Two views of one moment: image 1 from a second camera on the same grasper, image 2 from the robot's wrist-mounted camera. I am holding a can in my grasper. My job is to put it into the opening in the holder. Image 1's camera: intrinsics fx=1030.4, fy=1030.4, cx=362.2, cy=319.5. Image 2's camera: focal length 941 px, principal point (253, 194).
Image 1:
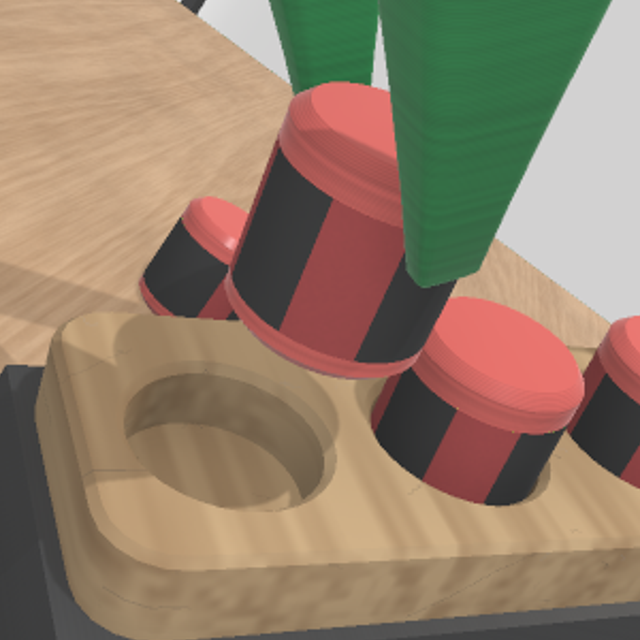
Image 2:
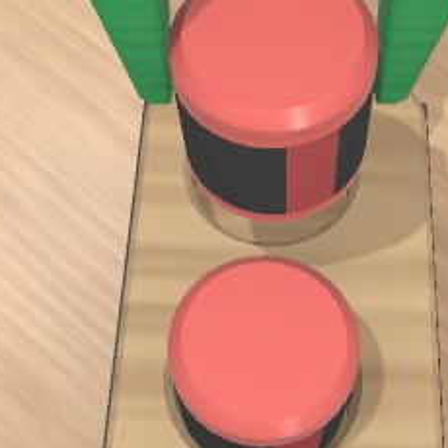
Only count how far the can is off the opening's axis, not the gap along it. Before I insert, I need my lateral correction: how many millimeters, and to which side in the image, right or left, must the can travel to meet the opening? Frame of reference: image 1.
6 mm, left

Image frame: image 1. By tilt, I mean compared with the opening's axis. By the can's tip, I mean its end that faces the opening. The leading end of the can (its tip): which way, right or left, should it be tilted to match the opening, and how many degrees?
Right, 2°

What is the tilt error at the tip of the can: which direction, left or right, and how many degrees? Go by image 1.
Left, 2°

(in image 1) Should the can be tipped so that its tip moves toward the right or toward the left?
Its tip should move toward the right.

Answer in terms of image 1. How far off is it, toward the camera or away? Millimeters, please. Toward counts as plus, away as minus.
-4 mm

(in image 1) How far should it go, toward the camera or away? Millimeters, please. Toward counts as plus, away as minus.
+4 mm

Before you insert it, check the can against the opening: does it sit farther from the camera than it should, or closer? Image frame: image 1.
Farther
